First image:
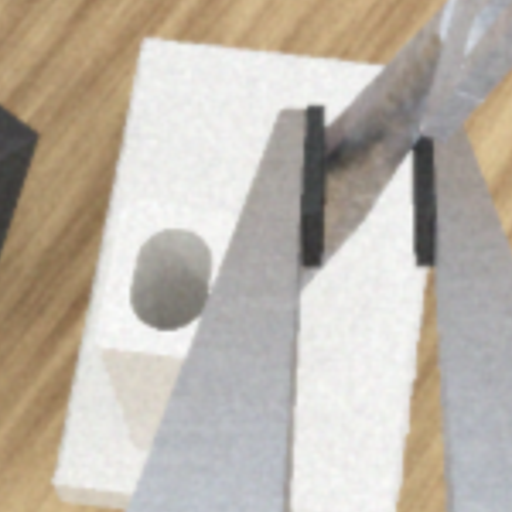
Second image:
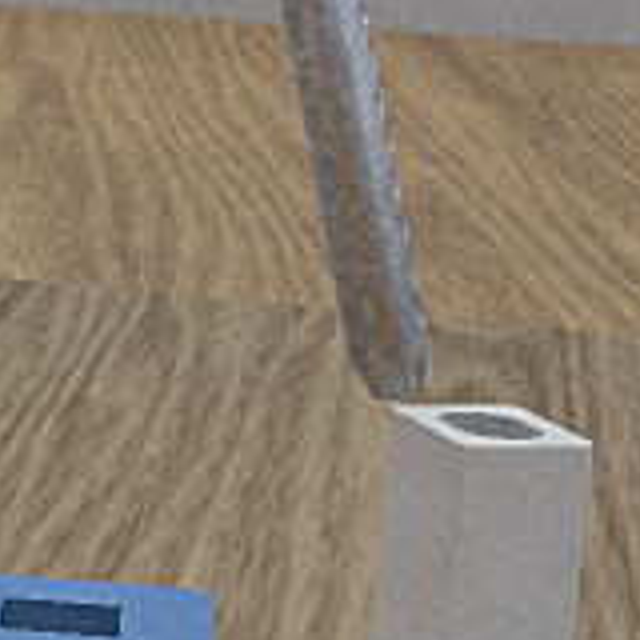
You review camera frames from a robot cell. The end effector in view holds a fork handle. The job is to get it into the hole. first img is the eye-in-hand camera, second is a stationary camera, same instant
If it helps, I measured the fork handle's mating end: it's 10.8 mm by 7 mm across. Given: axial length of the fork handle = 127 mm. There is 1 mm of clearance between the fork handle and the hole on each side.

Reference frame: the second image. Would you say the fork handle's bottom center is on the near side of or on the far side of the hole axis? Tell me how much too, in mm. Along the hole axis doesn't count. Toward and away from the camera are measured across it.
near side, 4 mm

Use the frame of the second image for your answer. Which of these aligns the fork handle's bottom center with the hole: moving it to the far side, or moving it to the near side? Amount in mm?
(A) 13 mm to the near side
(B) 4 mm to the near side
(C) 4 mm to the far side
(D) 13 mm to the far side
C

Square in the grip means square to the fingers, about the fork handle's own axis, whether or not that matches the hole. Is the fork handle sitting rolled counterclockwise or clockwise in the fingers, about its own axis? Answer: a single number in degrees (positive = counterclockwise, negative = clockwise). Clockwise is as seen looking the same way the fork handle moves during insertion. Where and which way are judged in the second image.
-15

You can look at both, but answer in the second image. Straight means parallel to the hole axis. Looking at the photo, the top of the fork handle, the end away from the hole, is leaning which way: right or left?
left
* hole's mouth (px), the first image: [171, 279]
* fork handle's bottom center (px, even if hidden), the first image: [261, 280]
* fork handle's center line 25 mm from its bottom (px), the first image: [301, 228]
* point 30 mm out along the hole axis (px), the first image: [146, 169]
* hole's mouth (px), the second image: [490, 425]
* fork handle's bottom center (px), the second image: [396, 394]
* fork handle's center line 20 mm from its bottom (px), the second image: [359, 198]
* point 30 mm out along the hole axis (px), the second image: [518, 129]
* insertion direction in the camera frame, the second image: [-0.06, 0.98, 0.17]
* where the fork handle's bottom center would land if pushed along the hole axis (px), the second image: [393, 425]
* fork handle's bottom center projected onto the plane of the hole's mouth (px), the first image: [262, 290]

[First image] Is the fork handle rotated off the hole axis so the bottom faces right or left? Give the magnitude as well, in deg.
left, 10 degrees

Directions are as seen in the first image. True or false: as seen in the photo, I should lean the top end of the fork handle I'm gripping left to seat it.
True
